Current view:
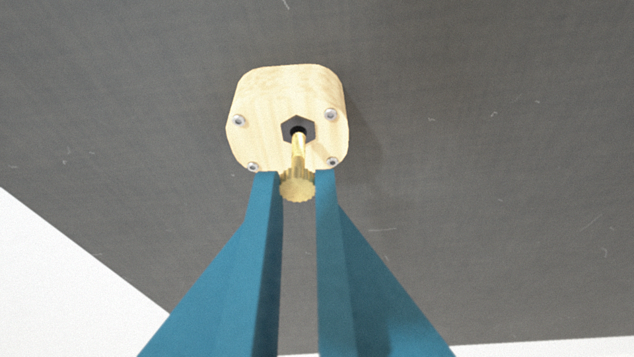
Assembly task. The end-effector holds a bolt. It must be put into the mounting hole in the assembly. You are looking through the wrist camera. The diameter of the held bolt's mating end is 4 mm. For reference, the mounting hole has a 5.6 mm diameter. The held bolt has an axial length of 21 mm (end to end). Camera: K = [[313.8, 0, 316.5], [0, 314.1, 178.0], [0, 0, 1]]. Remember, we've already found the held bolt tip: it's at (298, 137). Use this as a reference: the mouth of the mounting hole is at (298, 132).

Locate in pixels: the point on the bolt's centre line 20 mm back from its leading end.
(297, 187)
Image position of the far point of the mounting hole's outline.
(298, 139)
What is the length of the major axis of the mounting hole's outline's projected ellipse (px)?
17 px
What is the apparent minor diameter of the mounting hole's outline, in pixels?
14 px
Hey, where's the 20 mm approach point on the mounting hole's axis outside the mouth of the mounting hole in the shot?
(296, 179)
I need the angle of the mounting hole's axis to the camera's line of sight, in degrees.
39.1 degrees
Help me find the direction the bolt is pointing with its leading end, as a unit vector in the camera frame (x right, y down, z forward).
[-0.02, -0.74, 0.68]
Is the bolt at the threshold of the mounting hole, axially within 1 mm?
No
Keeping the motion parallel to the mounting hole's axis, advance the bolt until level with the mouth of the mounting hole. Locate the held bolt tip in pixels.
(299, 127)
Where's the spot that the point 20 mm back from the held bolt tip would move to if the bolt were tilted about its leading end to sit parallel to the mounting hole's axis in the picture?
(297, 187)
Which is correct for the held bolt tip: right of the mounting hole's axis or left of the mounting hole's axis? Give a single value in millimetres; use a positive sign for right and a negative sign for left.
0.2
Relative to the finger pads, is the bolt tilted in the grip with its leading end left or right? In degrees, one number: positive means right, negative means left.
0.0
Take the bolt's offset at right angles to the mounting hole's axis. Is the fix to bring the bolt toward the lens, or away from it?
Away from the lens, 2.1 mm.
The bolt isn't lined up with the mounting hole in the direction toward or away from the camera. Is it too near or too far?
Too near
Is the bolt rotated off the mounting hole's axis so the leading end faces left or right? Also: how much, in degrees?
0.0 degrees
